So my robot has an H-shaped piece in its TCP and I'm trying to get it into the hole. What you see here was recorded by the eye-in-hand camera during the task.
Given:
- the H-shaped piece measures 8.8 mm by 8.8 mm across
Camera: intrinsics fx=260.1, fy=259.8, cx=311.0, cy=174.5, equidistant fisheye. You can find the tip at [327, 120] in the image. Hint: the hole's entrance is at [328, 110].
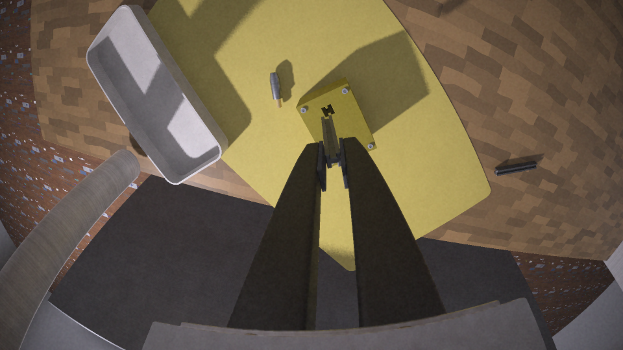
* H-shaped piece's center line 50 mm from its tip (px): [330, 142]
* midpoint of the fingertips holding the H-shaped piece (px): [332, 148]
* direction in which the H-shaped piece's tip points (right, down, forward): [0.01, -0.48, 0.88]
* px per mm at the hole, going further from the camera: 1.0

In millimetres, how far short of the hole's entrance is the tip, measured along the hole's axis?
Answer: Can't tell exactly from this far: probably 28 to 54 mm. A closer look would help.
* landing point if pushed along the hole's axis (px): [327, 109]

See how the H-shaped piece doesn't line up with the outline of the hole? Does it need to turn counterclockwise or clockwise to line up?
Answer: counterclockwise

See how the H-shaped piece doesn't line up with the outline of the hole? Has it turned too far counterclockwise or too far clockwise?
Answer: clockwise

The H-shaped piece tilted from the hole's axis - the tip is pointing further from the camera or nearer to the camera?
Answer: further
